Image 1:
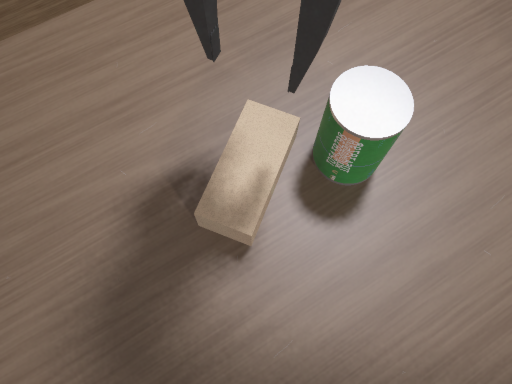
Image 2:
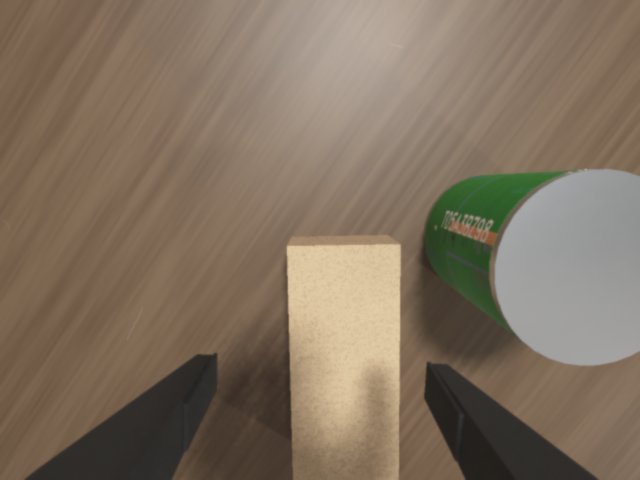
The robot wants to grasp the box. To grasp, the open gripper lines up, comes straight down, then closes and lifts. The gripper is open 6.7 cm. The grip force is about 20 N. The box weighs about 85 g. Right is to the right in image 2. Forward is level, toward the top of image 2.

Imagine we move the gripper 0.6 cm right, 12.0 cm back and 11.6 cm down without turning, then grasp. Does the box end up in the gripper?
No.

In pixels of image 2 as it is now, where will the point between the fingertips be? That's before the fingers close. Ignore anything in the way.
(330, 476)

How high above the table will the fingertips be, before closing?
1.8 cm

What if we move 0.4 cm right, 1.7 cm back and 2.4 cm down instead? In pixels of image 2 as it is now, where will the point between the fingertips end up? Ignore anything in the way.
(332, 391)

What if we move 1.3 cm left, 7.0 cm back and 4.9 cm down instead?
(292, 475)
